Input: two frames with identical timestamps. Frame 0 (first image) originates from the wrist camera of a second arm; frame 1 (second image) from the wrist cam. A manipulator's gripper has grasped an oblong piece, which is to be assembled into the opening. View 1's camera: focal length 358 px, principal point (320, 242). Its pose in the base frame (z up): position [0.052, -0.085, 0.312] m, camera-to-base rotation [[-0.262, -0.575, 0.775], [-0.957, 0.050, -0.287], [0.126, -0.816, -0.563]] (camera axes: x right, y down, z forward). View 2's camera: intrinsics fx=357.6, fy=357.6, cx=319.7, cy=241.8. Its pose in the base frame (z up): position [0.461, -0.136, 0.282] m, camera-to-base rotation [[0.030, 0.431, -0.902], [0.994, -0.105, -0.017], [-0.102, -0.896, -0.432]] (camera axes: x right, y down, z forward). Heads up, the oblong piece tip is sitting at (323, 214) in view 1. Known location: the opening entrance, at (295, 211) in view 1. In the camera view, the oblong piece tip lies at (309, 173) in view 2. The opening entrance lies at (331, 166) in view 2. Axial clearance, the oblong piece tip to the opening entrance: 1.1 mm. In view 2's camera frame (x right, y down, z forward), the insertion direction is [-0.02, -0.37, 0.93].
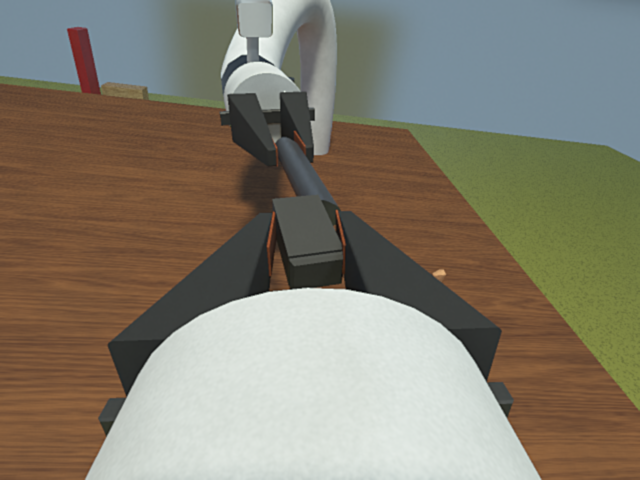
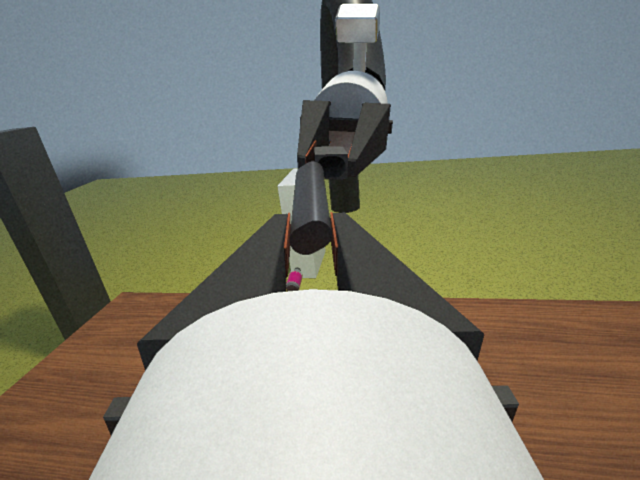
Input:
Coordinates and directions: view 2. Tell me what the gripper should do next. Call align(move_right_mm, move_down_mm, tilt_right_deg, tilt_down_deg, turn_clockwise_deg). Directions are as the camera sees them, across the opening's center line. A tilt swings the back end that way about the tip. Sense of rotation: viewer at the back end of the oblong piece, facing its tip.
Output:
align(15.7, -4.8, -1, -6, 31)

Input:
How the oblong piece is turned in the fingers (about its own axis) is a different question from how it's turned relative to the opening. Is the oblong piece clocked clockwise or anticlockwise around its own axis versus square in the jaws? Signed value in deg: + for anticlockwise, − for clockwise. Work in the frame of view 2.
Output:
31
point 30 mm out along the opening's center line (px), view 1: (285, 181)
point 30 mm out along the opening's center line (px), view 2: (333, 174)
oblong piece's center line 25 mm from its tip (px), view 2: (309, 185)
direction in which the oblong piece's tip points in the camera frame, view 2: [-0.03, -0.46, 0.89]
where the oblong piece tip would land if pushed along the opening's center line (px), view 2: (309, 173)
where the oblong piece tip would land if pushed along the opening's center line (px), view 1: (324, 215)

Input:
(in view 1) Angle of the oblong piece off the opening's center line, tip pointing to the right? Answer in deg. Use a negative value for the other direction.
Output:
2
